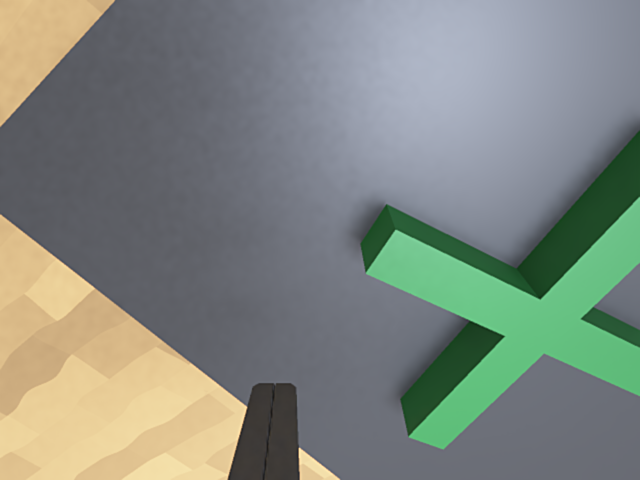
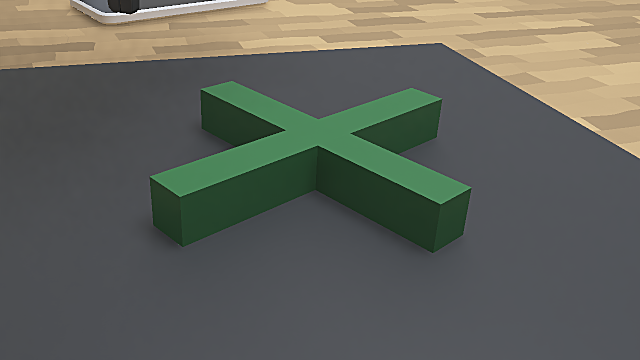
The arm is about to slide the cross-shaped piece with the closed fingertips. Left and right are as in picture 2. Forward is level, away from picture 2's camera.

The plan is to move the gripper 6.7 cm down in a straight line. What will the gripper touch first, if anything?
The table
